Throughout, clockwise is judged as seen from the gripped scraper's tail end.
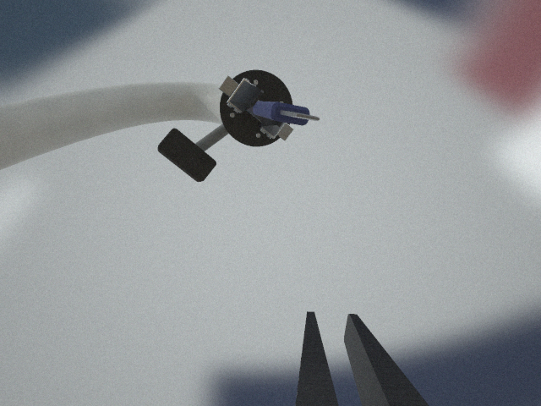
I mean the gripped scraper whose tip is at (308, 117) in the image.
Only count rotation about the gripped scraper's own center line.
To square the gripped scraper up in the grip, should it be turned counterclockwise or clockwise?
Counterclockwise
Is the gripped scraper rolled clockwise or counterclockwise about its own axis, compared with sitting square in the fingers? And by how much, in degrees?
Clockwise, 28°
